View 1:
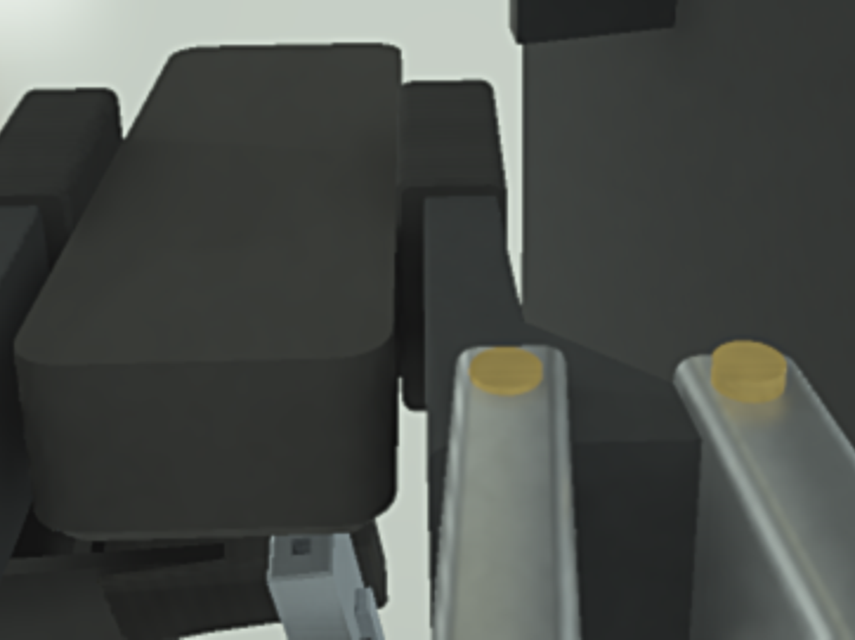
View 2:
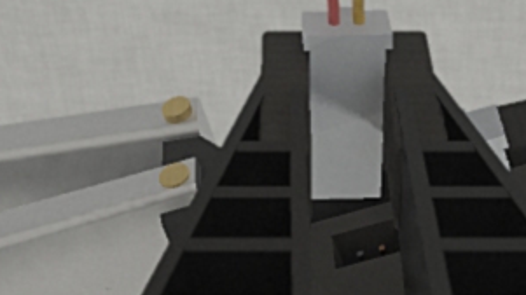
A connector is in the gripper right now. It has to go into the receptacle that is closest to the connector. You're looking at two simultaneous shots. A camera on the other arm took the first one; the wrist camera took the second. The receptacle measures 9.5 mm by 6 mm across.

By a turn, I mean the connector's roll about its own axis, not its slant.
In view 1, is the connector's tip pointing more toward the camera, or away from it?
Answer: toward
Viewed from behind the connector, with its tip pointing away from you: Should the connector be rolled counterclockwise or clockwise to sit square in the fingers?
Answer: clockwise
